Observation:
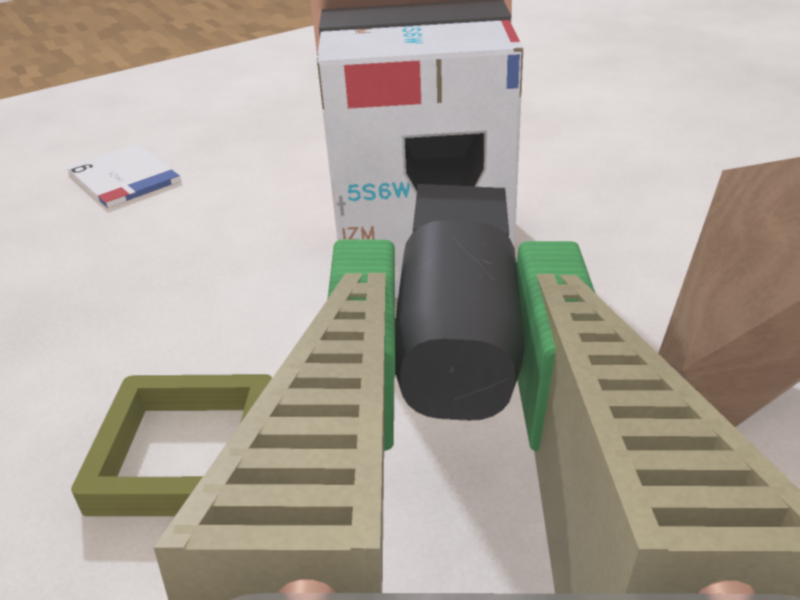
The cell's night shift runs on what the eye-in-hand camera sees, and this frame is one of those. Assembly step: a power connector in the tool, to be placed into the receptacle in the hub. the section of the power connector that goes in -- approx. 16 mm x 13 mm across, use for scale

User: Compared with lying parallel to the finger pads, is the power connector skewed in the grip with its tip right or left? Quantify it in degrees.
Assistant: Right, 4.3°

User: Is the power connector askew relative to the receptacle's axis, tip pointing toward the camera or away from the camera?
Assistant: Away

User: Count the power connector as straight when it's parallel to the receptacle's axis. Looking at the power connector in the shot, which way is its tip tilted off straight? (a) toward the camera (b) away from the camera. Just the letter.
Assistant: b

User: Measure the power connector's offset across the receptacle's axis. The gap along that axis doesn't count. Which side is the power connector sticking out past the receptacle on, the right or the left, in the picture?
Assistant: right

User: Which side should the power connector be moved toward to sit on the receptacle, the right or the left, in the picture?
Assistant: left

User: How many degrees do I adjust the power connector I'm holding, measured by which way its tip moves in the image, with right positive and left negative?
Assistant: -5.5°

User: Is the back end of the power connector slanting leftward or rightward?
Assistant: It slants leftward.

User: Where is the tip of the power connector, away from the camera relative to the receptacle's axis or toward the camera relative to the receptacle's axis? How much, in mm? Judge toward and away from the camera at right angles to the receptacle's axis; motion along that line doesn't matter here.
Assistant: Away, 1.2 mm

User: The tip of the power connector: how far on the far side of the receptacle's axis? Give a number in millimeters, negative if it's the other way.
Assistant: +1.2

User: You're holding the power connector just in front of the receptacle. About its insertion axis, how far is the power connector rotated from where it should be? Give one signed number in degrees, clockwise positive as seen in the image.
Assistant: +3.6°
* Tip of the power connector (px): [459, 216]
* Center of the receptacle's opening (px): [444, 165]
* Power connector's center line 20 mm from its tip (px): [458, 274]
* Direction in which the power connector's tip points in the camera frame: [0.07, -0.57, 0.82]
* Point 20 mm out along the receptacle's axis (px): [453, 213]
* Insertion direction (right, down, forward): [-0.03, -0.59, 0.81]
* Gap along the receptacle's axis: 19.4 mm
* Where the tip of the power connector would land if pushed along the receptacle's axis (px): [450, 169]
